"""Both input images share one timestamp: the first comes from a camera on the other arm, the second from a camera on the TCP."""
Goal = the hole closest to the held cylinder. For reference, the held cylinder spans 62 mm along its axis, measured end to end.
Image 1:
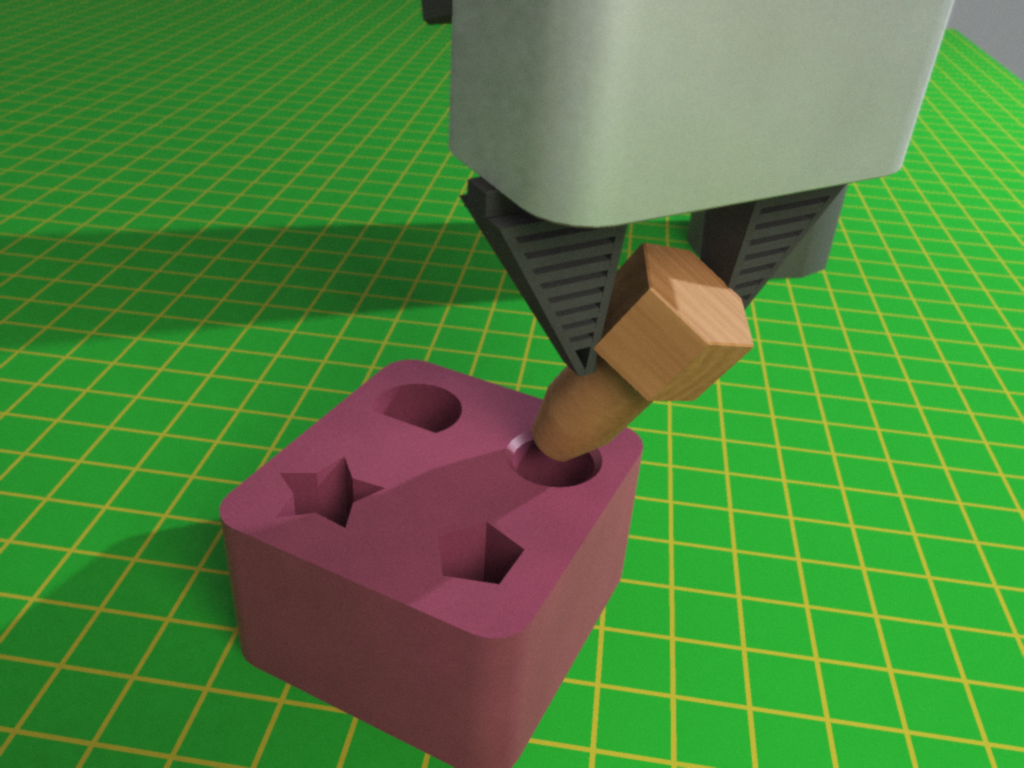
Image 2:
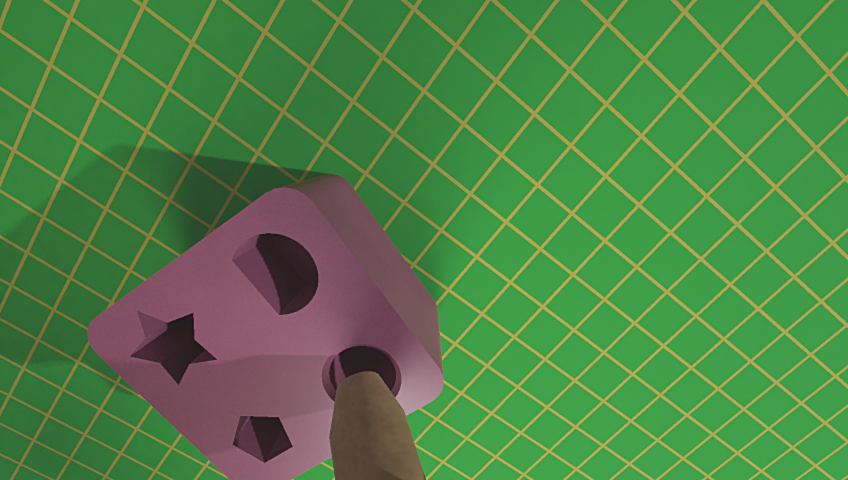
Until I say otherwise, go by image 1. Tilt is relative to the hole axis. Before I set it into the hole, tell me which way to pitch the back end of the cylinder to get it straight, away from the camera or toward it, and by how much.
Away from the camera by 8°
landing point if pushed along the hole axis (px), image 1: (551, 453)
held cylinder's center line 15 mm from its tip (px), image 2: (369, 431)
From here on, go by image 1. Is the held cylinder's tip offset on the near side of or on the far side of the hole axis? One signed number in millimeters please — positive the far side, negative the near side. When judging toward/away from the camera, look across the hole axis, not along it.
1.2
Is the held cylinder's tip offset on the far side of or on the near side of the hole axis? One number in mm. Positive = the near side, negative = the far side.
-1.2
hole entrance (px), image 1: (554, 456)
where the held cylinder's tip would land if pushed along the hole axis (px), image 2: (361, 375)
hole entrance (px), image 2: (361, 379)
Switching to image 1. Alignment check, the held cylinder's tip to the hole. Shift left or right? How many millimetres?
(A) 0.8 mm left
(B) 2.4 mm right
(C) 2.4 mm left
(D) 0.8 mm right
D
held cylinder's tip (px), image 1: (552, 440)
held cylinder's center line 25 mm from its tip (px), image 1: (606, 386)
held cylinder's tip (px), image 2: (358, 384)
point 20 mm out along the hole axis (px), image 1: (560, 397)
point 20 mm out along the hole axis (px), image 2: (348, 425)
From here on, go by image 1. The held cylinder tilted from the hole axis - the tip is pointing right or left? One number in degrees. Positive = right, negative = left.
-30
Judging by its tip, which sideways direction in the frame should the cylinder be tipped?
Right
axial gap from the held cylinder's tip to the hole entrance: 4.7 mm
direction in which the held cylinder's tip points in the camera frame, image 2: [-0.35, -0.60, 0.72]
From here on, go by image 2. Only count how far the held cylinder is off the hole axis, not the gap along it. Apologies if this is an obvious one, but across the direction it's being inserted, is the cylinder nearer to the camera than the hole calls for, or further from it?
nearer
